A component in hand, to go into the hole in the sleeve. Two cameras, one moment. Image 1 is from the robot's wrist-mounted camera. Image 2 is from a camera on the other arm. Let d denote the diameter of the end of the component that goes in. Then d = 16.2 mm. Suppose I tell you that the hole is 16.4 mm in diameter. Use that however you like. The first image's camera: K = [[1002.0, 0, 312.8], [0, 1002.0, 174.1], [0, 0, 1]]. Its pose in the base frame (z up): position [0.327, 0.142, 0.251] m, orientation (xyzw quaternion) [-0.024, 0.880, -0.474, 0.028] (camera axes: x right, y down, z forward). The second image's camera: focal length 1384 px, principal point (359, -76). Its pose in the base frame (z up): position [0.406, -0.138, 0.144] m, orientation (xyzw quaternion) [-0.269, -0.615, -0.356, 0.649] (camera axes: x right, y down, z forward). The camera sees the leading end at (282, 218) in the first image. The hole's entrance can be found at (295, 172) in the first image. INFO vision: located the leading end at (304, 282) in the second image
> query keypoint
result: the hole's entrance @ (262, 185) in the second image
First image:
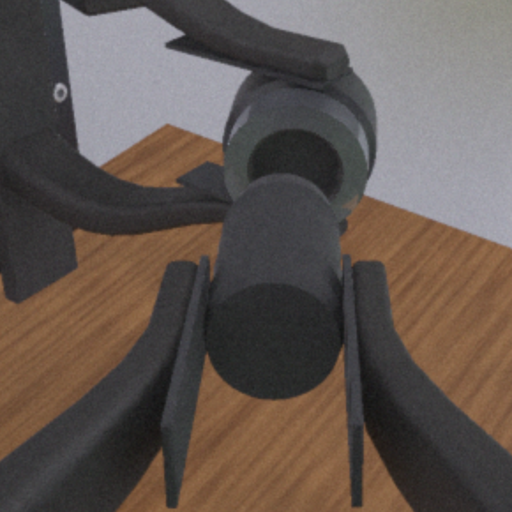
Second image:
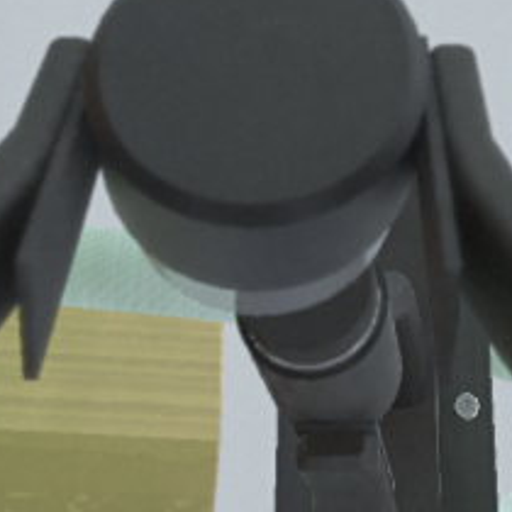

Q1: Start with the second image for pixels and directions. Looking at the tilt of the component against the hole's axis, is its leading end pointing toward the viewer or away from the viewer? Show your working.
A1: Leading end at (304, 282)
30 mm back along its center line: (330, 358)
If it were straight, that would be at (304, 372)
The difference has a component of 12.7 px away from the viewer
At about 7.54 px/mm, that's 12.7 / 7.54 = 1.7 mm
Its tail end leans asin(1.7 / 30) = 3° that way, so its leading end points toward the viewer
Answer: toward

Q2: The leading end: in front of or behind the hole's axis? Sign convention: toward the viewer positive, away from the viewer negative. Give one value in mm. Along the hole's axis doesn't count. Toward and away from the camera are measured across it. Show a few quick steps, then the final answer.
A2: The second image: leading end at (304, 282), hole at (262, 185)
The first image: leading end at (282, 218), hole at (295, 172)
Let g be the gap along the axis, d the offset away from the second image's camera, and s the offset to the right in the second image
s ≈ 4.4 mm
In the second image it looks 11.2 mm out along the axis: 0.44 g - 0.9 d + 0.03 s = 11.2
In the first image it looks -0.8 mm across the axis (right is positive): 0.99 d - 0.11 s = -0.8
Solving: g = 24.5 mm, d = -0.3 mm
Answer: +0.3

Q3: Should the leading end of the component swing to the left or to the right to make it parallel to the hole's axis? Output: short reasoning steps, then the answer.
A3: Leading end at (304, 282)
30 mm back along its center line: (330, 358)
If it were straight, that would be at (304, 372)
The difference has a component of 26.9 px to the right
At about 7.61 px/mm, that's 26.9 / 7.61 = 3.5 mm
Its tail end leans asin(3.5 / 30) = 7° that way, so its leading end points to the left
Answer: right

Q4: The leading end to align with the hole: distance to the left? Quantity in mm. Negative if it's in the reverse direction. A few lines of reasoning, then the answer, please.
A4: Leading end at (304, 282), hole at (262, 185)
Gap along the axis ≈ 24.3 mm
Pushed straight in, it lands at (305, 187)
Its miss has a component of 43.8 px to the right
Scale that way ≈ 10.04 px/mm
Offset = 43.8 / 10.04 = 4.4 mm
Answer: +4.4
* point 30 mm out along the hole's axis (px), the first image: (280, 261)
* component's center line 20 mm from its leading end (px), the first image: (278, 275)
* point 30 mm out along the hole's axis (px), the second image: (267, 300)
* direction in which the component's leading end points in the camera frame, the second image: [-0.08, -0.55, -0.83]
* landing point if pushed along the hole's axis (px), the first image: (294, 151)

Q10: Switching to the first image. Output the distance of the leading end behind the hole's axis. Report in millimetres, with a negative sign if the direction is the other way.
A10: -4.3

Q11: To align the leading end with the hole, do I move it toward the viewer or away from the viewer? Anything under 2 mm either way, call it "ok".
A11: away
